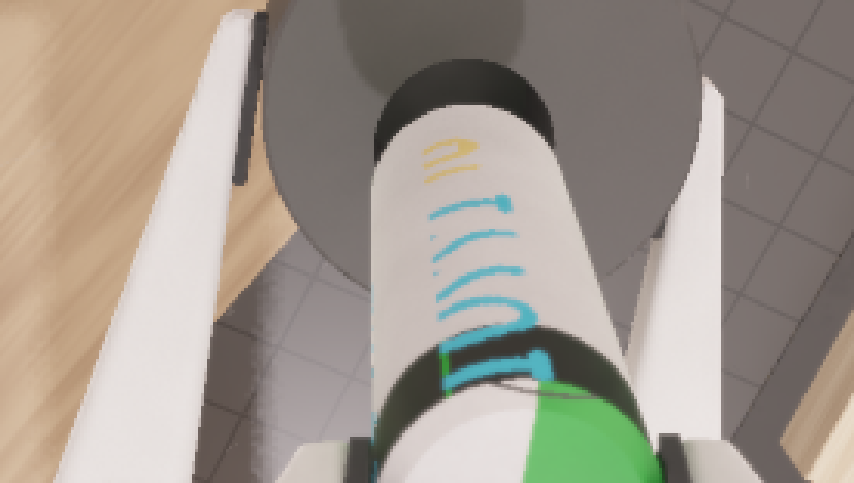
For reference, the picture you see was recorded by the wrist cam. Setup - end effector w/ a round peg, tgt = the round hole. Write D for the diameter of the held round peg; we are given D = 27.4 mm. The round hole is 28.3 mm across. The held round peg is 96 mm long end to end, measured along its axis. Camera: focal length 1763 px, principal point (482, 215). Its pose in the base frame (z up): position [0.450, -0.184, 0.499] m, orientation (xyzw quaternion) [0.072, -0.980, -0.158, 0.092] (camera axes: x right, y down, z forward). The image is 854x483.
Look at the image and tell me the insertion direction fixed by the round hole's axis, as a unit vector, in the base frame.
[-0.04, 0.00, -1.00]
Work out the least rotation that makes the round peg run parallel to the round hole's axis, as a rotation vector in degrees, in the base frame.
[1, -3, 0]
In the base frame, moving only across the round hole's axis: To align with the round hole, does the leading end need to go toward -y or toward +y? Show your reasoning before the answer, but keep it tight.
Move to the right ≈ 2.0 mm, along [-0.88, -0.48, 0.04]
Move further from the camera ≈ 0.3 mm, along [-0.48, 0.88, 0.02]
y: 2.0 × -0.48 + 0.3 × 0.88 = -0.7 mm
So: -y
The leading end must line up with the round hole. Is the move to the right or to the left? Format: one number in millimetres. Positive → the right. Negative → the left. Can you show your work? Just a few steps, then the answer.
Leading end at (466, 192), round hole at (464, 147)
Gap along the axis ≈ 21.9 mm
Pushed straight in, it lands at (451, 150)
Its miss has a component of 13.1 px to the left
Scale that way ≈ 6.44 px/mm
Offset = 13.1 / 6.44 = 2.0 mm
So: 2.0
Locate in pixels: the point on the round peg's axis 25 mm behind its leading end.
(477, 253)
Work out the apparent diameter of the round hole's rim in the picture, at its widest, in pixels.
181
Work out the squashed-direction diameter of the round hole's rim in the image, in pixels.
172
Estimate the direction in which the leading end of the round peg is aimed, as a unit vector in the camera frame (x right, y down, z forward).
[-0.06, -0.33, 0.94]
